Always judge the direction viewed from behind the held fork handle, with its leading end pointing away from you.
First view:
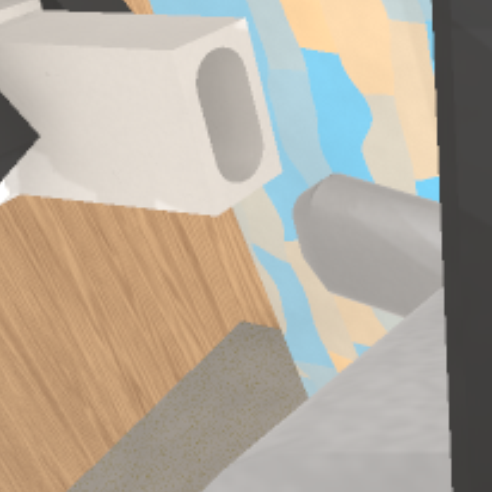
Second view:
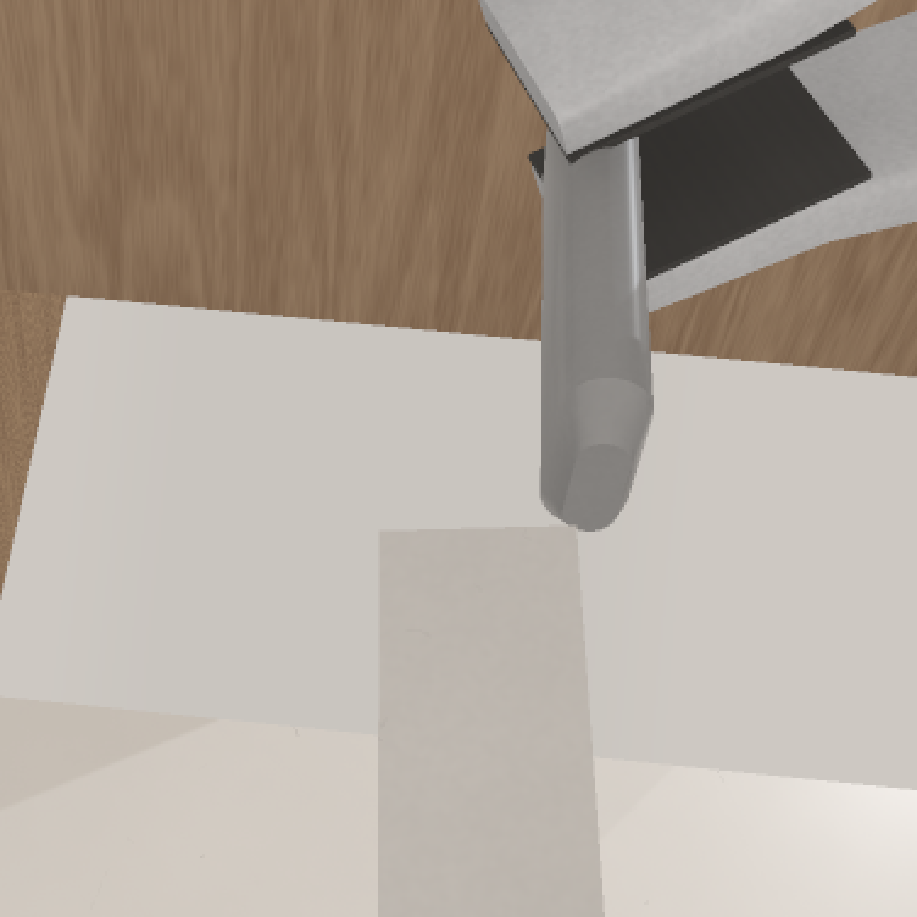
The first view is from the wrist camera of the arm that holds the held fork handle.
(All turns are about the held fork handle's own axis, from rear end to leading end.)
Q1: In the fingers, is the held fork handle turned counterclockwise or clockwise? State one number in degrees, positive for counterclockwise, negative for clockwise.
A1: 22.1
